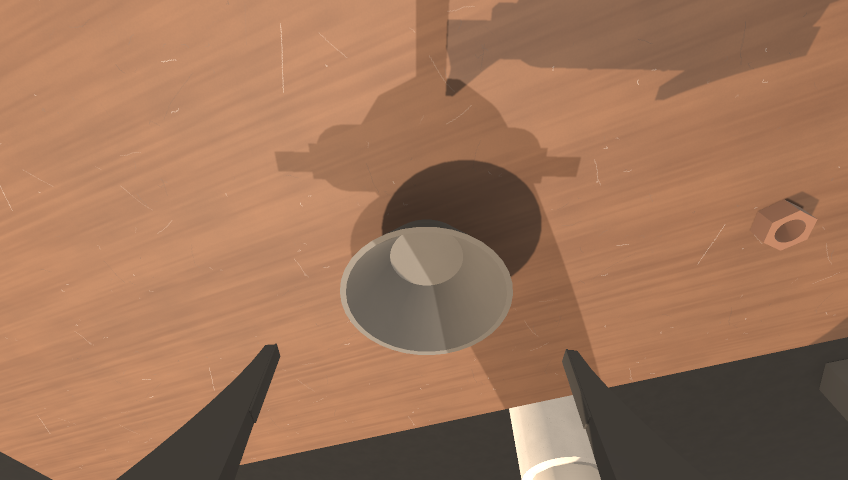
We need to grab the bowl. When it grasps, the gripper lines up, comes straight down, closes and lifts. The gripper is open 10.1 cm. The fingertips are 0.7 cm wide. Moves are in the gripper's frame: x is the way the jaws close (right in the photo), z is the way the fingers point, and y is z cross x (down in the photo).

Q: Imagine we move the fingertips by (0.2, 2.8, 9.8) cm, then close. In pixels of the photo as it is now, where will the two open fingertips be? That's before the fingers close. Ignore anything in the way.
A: (340, 249) and (512, 252)

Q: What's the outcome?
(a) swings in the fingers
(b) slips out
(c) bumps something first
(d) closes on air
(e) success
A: e
